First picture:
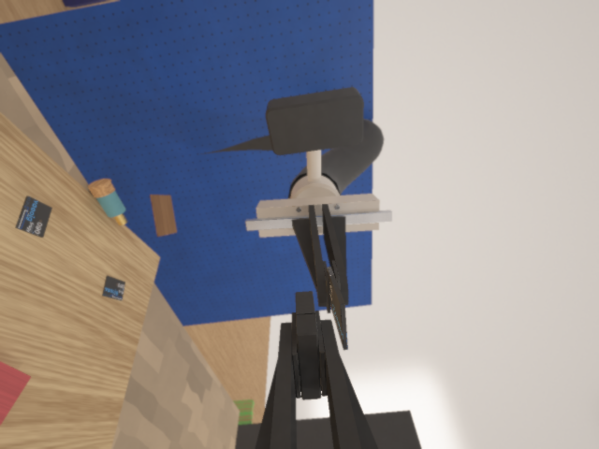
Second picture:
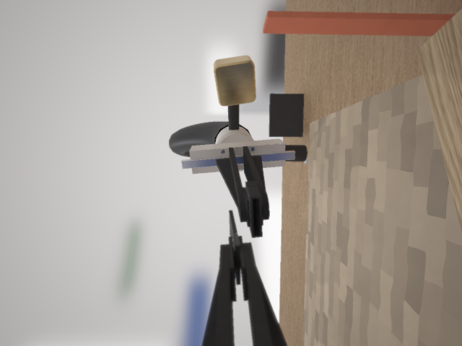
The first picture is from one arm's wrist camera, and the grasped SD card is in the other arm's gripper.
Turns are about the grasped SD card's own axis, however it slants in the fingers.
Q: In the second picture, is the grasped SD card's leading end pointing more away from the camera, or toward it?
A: away
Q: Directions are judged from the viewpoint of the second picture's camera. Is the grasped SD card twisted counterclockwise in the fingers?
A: no
